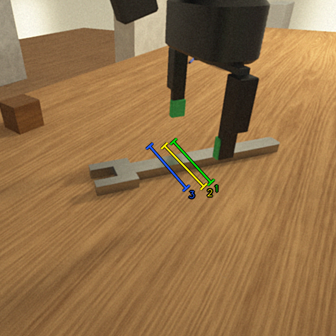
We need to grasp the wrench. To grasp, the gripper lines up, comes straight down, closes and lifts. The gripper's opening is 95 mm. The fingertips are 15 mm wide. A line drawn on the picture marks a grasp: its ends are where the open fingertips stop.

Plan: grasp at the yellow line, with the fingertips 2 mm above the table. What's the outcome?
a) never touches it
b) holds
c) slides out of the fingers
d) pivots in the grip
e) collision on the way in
b
